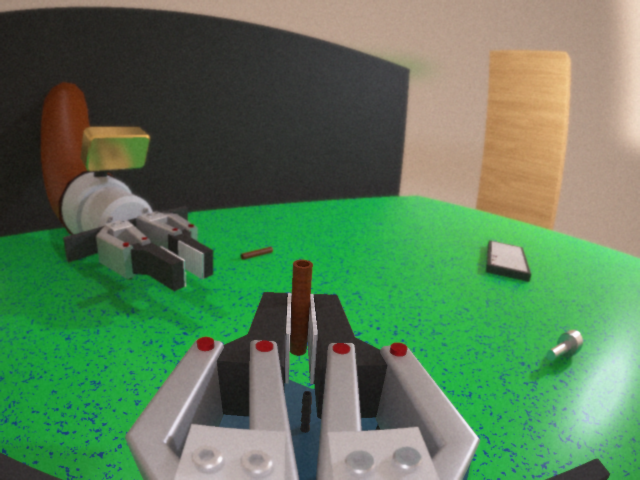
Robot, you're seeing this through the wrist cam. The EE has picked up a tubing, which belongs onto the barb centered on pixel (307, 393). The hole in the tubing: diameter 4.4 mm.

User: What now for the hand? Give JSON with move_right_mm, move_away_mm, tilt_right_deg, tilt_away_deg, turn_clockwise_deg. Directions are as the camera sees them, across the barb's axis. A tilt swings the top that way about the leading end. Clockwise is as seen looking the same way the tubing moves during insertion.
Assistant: {"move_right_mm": 4.5, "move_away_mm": -10.3, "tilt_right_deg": 0, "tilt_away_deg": 5, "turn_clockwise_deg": 0}
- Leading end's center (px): [298, 350]
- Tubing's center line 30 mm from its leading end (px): [301, 282]
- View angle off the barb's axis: 47°
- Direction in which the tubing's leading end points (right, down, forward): [-0.07, 0.92, 0.38]
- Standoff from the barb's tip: 12.7 mm
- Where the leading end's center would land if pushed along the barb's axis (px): [296, 375]
